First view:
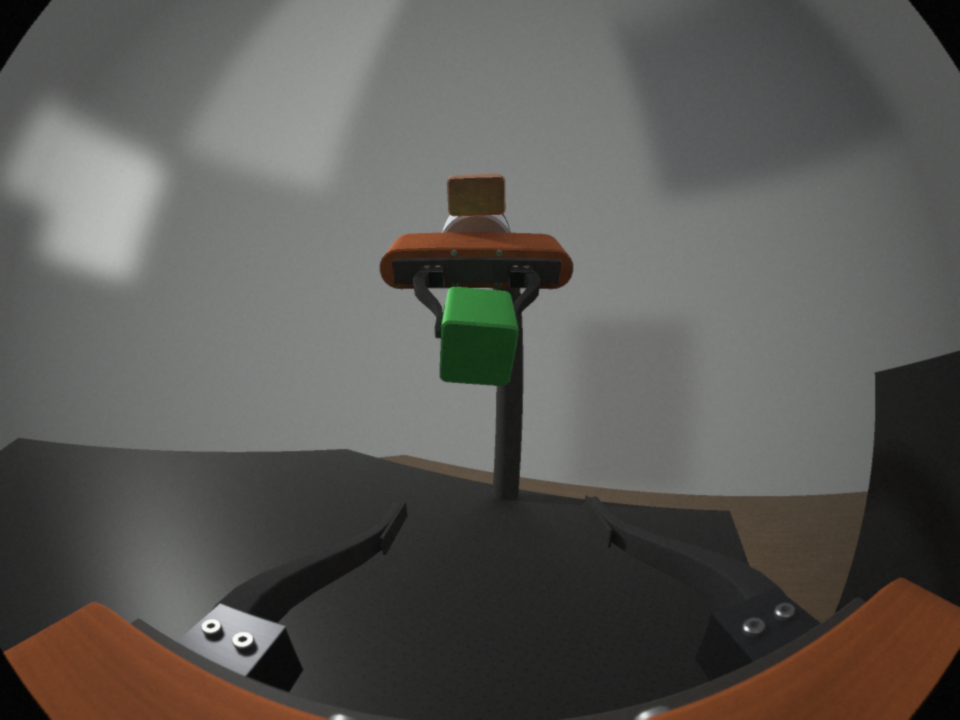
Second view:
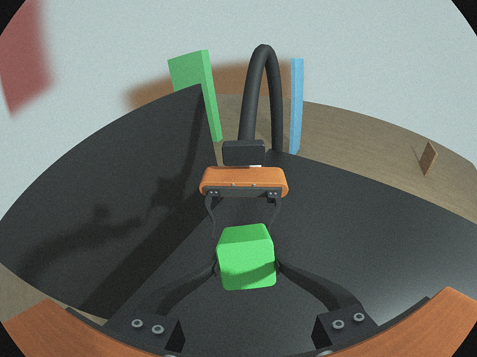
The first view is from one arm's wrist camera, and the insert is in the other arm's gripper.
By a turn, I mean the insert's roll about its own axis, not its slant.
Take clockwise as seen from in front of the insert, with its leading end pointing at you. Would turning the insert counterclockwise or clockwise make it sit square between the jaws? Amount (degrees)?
Counterclockwise, 5°
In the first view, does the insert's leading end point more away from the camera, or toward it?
Toward
